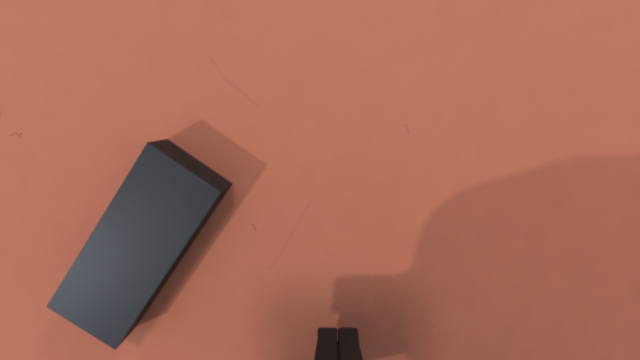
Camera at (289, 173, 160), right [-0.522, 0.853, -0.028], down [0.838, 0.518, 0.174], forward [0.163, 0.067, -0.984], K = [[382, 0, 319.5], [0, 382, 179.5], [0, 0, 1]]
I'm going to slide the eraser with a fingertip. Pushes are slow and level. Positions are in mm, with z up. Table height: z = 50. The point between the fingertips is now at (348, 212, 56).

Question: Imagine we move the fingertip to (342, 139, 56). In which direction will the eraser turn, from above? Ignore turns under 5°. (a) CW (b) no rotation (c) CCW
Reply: c

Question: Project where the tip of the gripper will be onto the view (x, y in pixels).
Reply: (130, 211)

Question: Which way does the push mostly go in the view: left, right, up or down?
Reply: left

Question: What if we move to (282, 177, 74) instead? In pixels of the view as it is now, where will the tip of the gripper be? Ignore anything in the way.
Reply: (362, 96)

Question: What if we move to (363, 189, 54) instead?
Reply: (249, 350)

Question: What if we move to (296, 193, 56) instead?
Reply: (377, 174)
